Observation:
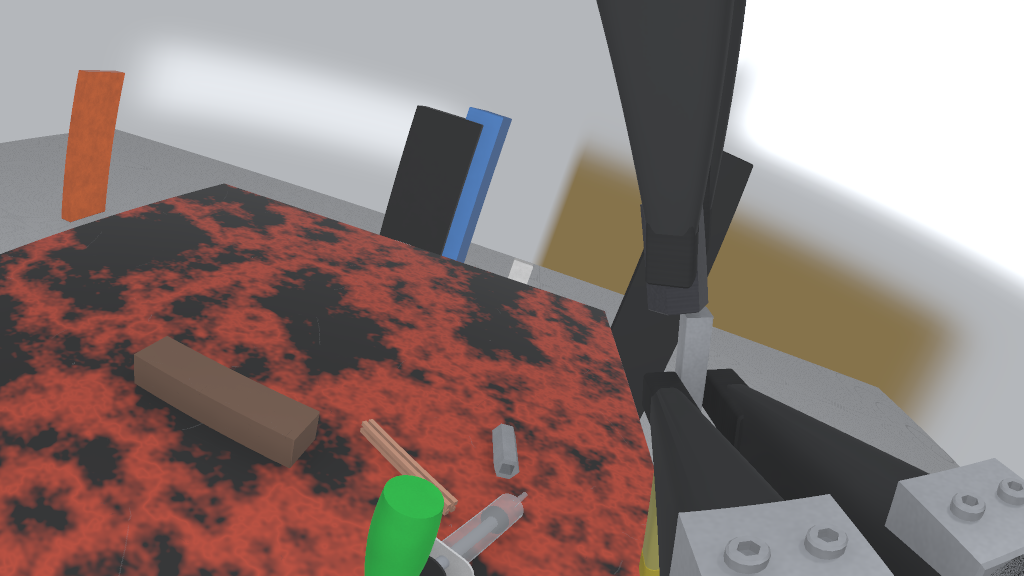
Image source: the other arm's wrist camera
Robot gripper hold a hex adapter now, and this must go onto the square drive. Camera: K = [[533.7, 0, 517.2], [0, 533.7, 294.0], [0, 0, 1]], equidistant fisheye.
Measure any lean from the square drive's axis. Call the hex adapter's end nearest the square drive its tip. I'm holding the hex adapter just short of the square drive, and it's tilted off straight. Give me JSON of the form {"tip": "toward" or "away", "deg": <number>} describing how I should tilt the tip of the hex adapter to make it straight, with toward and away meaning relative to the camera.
{"tip": "away", "deg": 7}

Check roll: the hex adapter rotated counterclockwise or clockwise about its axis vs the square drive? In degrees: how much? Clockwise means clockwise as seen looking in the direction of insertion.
clockwise, 3°

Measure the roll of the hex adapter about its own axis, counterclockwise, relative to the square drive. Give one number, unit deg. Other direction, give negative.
-3

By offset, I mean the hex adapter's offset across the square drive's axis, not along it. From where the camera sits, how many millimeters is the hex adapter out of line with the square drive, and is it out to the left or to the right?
4 mm, to the left

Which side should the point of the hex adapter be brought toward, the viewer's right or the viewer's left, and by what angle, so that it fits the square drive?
The viewer's left, 7°

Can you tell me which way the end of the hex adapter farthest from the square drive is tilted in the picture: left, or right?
Left
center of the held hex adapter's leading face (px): [678, 307]
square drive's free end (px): [696, 312]
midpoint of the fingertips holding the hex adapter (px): [681, 263]
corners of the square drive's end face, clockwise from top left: [680, 307], [706, 306], [714, 317], [687, 318]
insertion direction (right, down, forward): [0.04, 0.93, 0.36]
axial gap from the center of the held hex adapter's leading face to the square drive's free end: 1 mm
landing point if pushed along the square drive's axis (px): [678, 312]
